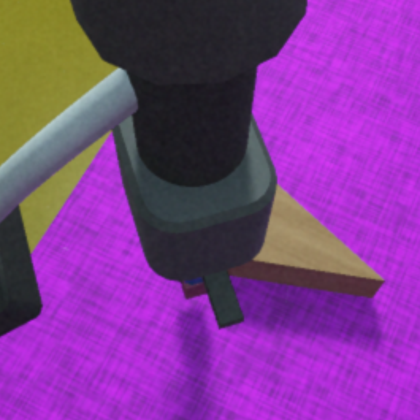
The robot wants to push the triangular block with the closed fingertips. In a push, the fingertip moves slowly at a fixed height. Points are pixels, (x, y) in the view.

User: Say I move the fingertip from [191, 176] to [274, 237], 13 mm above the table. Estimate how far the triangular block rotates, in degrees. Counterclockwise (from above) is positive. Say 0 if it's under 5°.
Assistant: 0

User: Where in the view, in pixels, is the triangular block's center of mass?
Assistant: [286, 245]

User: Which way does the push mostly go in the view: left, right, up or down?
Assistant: right
